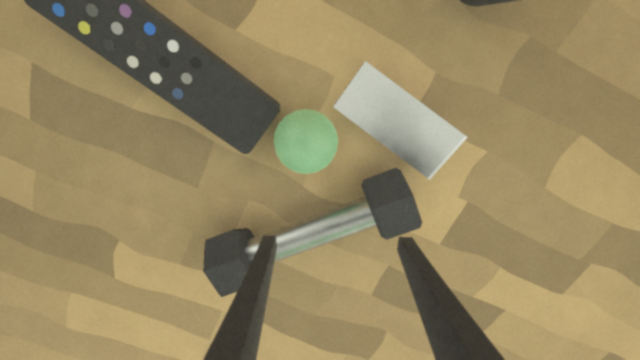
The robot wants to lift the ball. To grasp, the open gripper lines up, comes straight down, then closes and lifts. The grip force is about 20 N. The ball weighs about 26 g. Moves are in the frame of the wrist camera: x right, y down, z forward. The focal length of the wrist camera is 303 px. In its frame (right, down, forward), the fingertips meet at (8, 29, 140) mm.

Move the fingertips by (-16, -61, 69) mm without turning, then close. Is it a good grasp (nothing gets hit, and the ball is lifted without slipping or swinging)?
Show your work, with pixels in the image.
Open fingertips: (267, 133) and (349, 134)
Their height above the table: 20 mm
Way in: clear.
The fingers overlap it by 24 mm from their tips.
Width at the pads: 43 mm
Once gripped, the pads press on it about 10° from head-on.
Weight: about 26 g
Center of mass: (306, 141), 5 mm horizontally from the middle of where it's gripped
The pads can hold that.
Answer: Yes.

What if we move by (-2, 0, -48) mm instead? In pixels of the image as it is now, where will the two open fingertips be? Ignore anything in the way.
(247, 275) and (432, 276)

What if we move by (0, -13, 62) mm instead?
(289, 203) and (374, 204)

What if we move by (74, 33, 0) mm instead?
(437, 313) and (557, 313)

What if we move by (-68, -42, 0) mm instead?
(129, 150) and (251, 152)

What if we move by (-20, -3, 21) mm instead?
(245, 228) and (350, 229)

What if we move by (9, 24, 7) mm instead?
(296, 288) and (412, 289)

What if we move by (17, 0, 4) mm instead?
(313, 240) and (430, 241)

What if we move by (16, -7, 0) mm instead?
(310, 227) and (431, 228)
